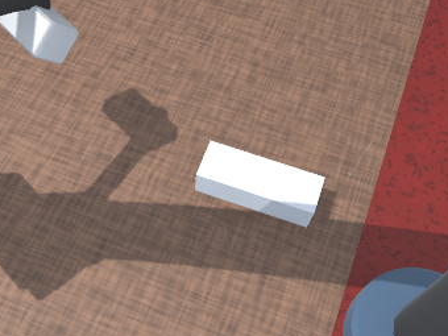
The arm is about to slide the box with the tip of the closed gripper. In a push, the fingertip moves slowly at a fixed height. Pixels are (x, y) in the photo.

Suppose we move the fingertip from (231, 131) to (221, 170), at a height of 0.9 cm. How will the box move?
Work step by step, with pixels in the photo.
In the photo, it goes mostly down.
The center of mass is at (258, 183).
The push's line passes left of the center of mass.
Pushing down, left of the center of mass, turns it counterclockwise.
Answer: It slides, and turns counterclockwise by about 25° (seen from above).
